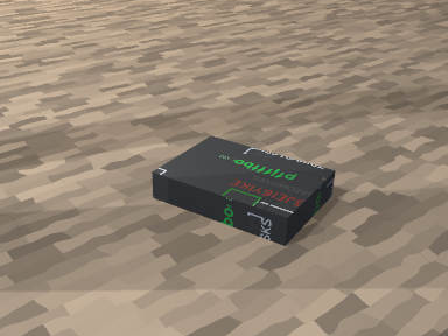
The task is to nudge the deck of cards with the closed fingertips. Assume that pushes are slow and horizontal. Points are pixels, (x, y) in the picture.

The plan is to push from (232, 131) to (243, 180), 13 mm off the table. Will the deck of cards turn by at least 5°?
Yes.
